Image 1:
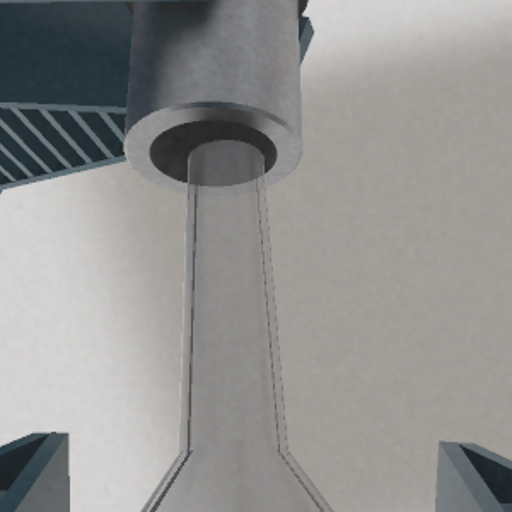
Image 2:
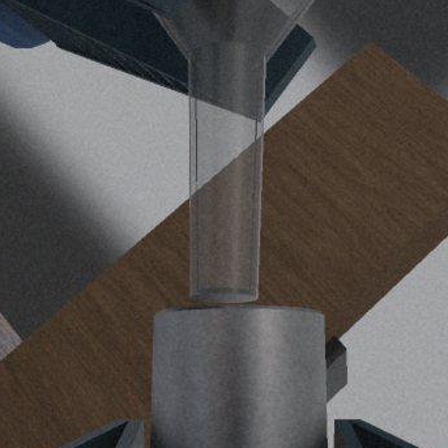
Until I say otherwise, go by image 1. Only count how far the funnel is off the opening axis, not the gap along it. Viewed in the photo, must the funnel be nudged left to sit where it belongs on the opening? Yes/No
Yes

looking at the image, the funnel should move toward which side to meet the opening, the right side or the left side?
the left side

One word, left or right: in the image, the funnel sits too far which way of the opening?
right

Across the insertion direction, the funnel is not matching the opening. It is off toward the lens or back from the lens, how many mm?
Toward the lens, 2.3 mm.

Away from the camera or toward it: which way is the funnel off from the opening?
toward

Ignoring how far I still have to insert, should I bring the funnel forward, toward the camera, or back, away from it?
I should bring it back.

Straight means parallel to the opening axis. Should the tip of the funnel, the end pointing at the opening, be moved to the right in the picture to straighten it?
Yes

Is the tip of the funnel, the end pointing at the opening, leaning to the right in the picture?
No
